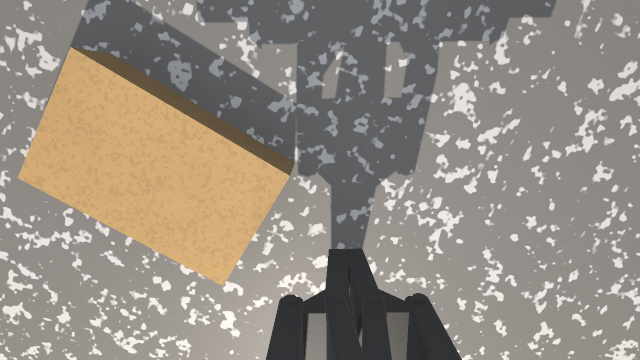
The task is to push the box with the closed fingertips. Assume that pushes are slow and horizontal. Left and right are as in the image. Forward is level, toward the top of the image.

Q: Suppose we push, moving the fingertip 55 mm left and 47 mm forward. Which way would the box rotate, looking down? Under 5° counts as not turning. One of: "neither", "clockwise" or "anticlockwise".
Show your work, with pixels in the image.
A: The push goes from (345, 272) to (217, 170).
In the image, it goes mostly left.
The center of mass is at (167, 169).
The push's line passes above the center of mass.
Pushing left, above the center of mass, turns it counterclockwise.
Answer: anticlockwise
